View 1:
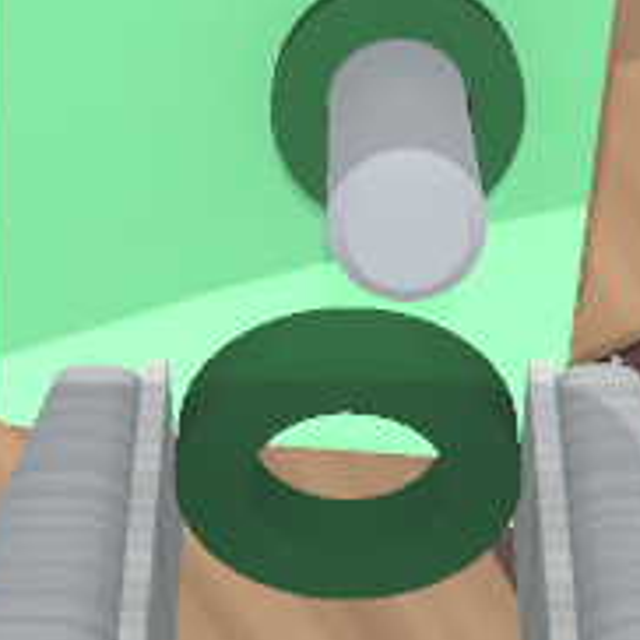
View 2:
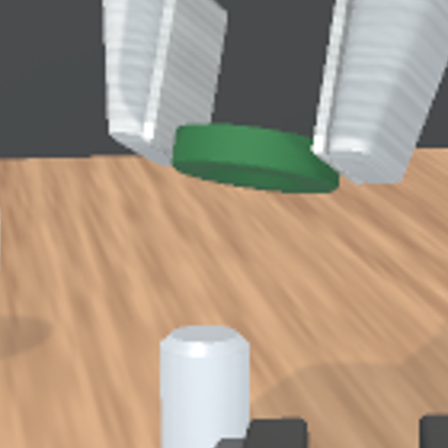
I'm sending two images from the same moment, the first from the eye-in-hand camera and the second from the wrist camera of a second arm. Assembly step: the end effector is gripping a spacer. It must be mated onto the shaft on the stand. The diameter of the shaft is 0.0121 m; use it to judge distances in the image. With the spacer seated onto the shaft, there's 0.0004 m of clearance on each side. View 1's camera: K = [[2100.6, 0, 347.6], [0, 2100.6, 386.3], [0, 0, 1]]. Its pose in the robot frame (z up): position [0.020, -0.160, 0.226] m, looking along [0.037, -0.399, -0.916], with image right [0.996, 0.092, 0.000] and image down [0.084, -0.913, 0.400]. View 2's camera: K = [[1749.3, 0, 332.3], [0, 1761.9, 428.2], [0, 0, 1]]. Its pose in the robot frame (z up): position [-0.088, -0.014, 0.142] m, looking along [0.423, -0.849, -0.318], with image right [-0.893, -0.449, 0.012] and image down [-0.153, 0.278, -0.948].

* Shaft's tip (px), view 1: (407, 233)
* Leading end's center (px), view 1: (347, 431)
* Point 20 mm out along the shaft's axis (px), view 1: (415, 334)
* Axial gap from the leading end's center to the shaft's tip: 2.0 cm
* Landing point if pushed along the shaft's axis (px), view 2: (255, 324)
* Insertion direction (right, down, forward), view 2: [-0.01, 0.95, 0.32]
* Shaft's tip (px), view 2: (204, 333)
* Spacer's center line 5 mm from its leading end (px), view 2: (259, 141)
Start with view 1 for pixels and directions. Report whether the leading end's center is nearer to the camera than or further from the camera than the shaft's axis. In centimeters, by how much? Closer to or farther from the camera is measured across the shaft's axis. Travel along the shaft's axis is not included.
Further, 0.7 cm
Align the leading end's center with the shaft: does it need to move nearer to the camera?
Yes
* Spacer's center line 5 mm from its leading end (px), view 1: (348, 485)
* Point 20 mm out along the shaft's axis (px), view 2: (202, 186)
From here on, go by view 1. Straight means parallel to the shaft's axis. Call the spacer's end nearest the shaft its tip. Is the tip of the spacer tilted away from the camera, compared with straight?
No
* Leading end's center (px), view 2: (254, 178)
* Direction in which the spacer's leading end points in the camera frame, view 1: [-0.01, -0.68, 0.73]
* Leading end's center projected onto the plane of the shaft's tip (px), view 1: (347, 319)
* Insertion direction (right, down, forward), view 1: [0.00, -0.40, 0.92]
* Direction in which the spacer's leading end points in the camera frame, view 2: [-0.13, 0.99, 0.00]
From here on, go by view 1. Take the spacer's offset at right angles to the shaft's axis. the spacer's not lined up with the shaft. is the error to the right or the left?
to the left
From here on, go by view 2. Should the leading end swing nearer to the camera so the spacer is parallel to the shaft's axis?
No
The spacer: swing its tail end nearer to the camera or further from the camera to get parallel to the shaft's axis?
Nearer
